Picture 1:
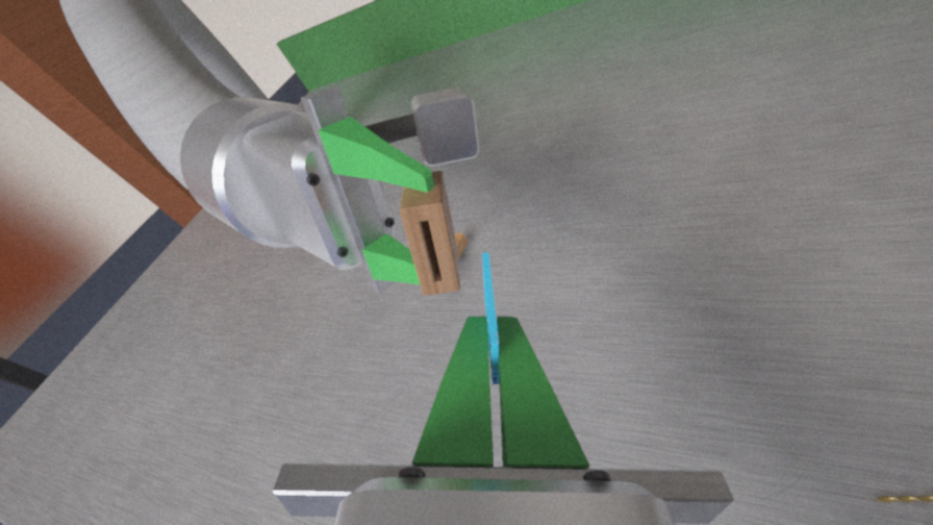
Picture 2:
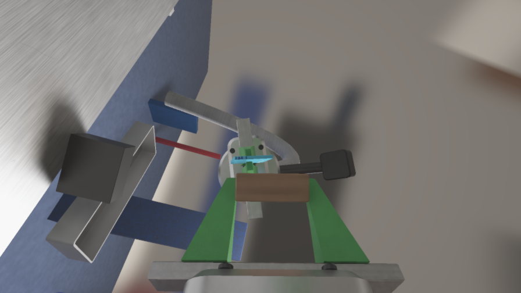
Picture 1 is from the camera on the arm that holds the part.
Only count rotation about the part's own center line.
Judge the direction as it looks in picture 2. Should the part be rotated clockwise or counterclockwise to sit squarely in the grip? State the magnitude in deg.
Counterclockwise, 4 degrees
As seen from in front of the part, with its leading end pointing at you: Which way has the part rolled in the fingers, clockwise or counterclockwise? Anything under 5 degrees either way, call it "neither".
neither
